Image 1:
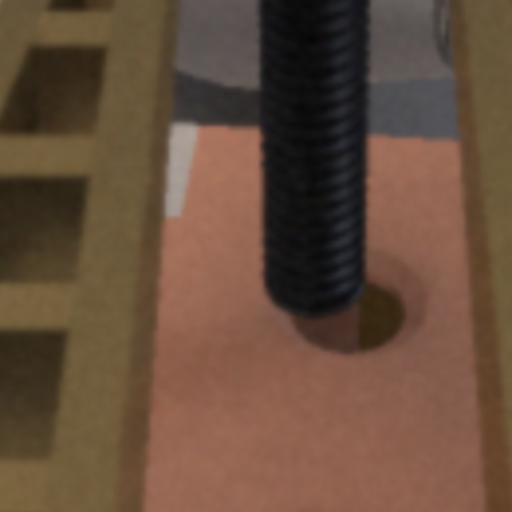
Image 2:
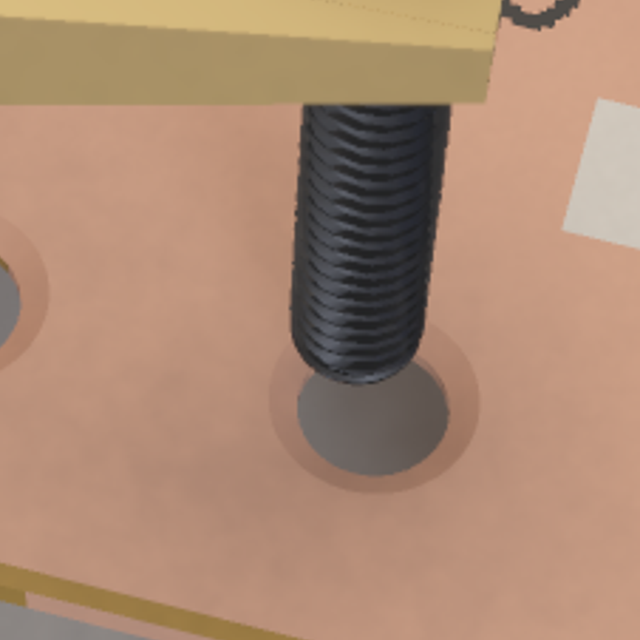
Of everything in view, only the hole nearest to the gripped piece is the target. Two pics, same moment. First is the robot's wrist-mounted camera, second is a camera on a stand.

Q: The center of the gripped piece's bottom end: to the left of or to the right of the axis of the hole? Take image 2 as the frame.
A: left

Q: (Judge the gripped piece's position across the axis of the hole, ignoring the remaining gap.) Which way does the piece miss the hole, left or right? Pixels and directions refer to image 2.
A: left

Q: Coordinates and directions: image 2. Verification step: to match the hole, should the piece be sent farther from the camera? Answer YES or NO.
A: NO

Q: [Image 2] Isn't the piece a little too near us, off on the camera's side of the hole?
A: No
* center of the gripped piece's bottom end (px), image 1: [314, 284]
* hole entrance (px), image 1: [347, 300]
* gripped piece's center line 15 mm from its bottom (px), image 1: [314, 131]
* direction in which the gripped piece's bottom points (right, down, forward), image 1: [0.00, 0.87, 0.49]
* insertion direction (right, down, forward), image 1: [0.00, 0.87, 0.49]
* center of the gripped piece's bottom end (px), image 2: [356, 329]
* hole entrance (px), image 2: [374, 399]
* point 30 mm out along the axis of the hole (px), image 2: [403, 118]
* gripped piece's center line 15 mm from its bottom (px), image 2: [368, 191]
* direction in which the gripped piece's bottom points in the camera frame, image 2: [-0.02, 0.43, 0.90]
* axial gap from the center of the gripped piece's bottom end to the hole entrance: 3.3 mm
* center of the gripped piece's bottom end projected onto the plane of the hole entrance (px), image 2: [353, 356]
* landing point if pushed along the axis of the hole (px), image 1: [314, 316]
